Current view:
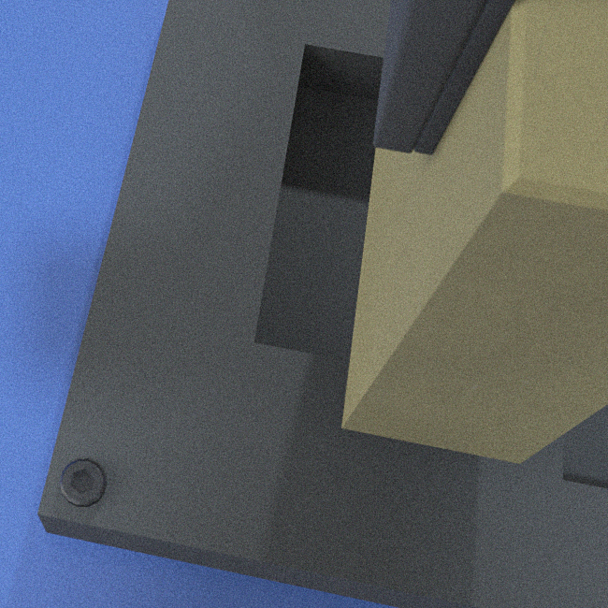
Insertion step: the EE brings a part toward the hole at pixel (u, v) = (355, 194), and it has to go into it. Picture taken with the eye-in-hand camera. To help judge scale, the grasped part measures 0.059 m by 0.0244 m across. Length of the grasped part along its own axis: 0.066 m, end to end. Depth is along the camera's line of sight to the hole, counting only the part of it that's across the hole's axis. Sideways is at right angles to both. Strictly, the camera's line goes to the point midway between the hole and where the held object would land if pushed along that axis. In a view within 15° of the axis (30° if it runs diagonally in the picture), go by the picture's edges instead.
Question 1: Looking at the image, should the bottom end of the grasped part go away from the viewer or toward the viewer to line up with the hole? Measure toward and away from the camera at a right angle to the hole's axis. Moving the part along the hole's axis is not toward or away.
away
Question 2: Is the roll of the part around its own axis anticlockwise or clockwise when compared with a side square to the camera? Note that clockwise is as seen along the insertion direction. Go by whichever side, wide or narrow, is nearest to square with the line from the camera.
anticlockwise
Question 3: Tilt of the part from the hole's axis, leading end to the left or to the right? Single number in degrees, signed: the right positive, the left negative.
0
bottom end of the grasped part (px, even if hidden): (443, 259)
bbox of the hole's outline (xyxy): [254, 43, 442, 374]
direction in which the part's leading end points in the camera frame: [-0.01, 0.43, 0.90]
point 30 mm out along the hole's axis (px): (399, 87)
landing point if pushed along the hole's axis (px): (424, 288)
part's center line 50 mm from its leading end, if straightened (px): (586, 45)
